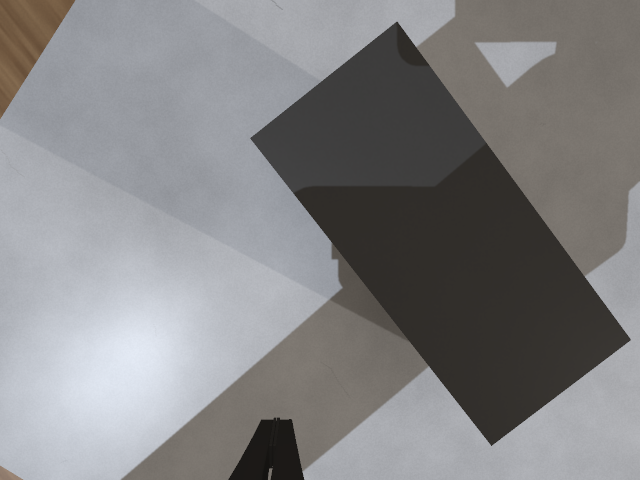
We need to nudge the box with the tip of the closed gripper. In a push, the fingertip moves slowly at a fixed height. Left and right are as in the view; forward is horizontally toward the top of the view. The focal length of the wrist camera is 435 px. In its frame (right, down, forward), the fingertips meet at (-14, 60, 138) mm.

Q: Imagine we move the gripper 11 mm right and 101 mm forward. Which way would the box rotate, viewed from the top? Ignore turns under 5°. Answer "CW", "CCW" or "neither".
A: CW
